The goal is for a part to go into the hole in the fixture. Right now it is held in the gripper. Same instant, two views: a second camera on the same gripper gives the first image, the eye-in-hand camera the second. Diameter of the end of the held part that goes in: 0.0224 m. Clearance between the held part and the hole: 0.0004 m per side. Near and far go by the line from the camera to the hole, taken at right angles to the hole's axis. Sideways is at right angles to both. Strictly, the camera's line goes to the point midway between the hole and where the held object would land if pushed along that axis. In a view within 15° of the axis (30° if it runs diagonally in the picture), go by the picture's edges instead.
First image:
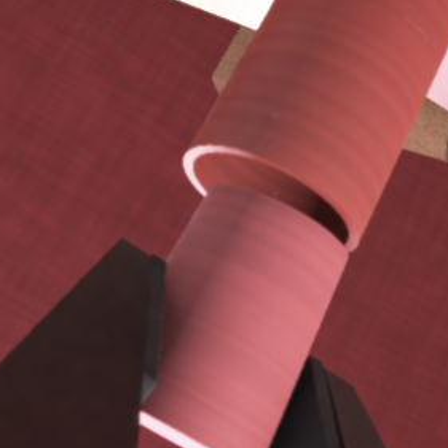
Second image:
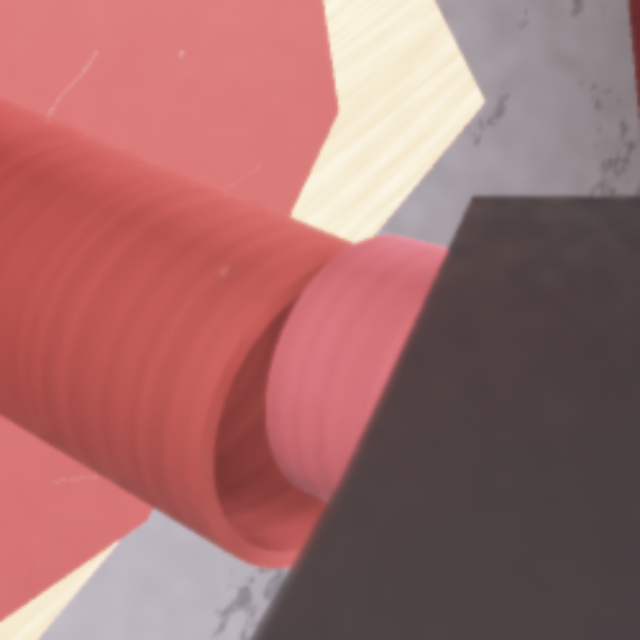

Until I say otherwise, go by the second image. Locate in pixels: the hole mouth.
(329, 410)

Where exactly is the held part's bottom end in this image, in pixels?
(361, 364)

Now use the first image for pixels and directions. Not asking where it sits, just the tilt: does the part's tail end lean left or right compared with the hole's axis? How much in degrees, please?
0°

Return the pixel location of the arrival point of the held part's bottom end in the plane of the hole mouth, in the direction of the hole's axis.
(280, 219)

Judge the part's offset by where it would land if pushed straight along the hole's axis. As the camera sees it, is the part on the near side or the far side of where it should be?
the far side

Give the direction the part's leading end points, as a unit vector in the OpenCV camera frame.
[0.46, -0.82, 0.35]

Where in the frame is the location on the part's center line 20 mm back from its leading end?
(210, 356)

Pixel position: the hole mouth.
(269, 202)

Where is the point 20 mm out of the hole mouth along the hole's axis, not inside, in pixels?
(201, 333)

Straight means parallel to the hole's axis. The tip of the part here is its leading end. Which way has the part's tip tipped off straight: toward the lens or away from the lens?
Toward the lens, by 5°.

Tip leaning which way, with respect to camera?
Toward the camera.

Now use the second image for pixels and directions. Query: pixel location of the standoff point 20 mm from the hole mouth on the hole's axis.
(519, 506)

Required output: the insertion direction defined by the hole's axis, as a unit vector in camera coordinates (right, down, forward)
[-0.78, -0.23, 0.58]

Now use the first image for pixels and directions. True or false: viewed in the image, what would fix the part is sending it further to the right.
False

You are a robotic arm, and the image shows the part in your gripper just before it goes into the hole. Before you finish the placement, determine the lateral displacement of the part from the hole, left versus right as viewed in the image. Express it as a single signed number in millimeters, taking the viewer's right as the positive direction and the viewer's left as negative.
+2 mm

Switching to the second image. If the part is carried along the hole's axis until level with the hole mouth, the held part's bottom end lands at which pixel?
(352, 360)

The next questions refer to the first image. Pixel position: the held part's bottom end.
(277, 225)
